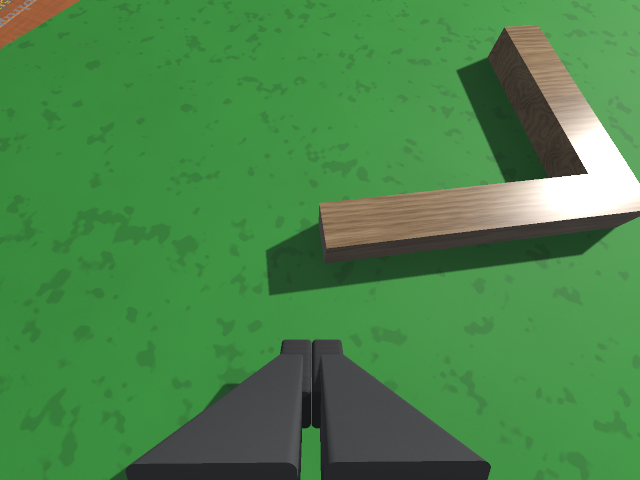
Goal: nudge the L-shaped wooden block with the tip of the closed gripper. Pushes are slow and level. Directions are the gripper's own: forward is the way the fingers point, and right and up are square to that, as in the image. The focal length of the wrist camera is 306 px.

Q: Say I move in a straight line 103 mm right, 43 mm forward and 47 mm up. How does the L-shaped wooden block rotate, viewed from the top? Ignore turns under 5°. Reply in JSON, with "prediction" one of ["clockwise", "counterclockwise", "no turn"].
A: {"prediction": "no turn"}
